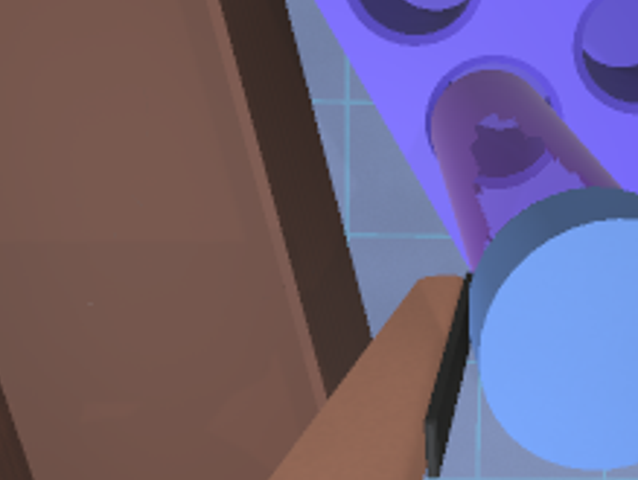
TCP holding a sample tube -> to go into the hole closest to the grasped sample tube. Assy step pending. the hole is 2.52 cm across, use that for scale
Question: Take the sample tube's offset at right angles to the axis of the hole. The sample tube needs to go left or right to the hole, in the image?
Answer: Right

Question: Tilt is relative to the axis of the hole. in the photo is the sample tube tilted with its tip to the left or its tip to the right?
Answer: left
